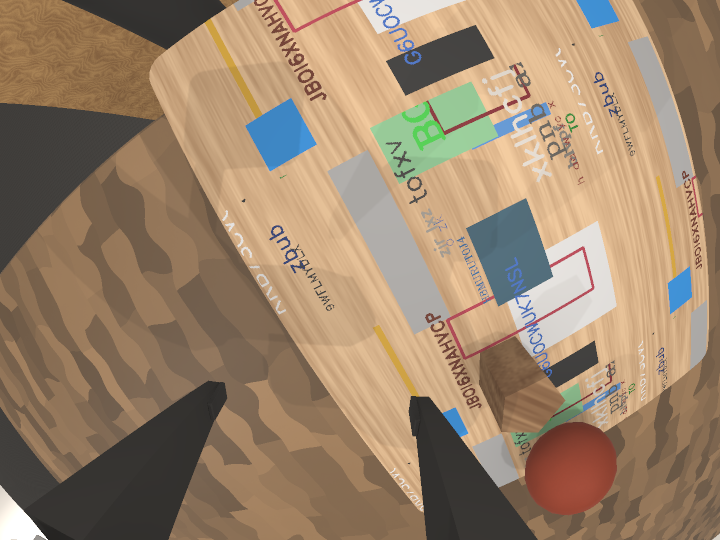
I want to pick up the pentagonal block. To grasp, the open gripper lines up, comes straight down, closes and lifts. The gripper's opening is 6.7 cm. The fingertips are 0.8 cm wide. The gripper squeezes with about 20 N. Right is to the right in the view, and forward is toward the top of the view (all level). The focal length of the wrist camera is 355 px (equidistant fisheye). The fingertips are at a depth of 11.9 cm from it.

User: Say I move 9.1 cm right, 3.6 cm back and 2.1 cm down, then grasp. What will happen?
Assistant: It's held firmly, and lifts cleanly.
